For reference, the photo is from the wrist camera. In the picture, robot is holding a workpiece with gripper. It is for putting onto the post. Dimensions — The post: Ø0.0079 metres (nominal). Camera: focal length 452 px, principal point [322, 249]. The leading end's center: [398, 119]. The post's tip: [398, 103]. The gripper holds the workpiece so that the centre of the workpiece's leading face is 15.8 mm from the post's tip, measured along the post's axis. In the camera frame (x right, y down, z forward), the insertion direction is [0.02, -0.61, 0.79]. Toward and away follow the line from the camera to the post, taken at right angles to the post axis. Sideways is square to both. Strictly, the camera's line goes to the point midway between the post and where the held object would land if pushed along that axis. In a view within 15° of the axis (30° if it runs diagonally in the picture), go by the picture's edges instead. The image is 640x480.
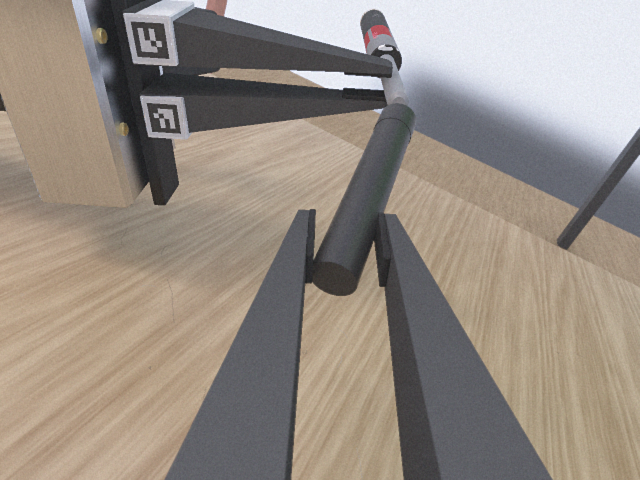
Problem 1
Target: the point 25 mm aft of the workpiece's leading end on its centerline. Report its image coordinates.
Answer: [380, 162]

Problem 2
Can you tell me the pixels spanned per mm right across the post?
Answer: 2.8

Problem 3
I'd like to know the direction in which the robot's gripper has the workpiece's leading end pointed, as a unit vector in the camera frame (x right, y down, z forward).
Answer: [0.32, -0.70, 0.64]

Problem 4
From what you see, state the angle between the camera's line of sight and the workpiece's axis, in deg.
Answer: 32

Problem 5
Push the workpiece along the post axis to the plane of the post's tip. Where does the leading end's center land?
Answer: [393, 103]

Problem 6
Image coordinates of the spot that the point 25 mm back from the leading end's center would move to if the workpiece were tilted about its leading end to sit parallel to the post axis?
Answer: [407, 152]

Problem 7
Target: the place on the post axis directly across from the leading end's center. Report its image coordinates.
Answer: [403, 120]

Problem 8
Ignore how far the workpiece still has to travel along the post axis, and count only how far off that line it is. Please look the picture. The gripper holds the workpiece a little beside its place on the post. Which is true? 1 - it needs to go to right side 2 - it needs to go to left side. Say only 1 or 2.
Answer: 1

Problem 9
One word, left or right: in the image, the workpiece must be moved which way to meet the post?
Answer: right

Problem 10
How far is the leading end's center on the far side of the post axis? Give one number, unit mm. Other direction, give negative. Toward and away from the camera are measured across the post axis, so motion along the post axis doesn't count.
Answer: -0.8

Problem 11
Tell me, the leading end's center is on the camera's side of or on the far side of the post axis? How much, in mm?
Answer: 0.8 mm to the camera's side

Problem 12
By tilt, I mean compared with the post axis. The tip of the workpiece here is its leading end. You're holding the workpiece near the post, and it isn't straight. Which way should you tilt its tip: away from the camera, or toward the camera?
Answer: away

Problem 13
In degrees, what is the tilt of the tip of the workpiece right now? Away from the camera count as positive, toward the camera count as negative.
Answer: -2°
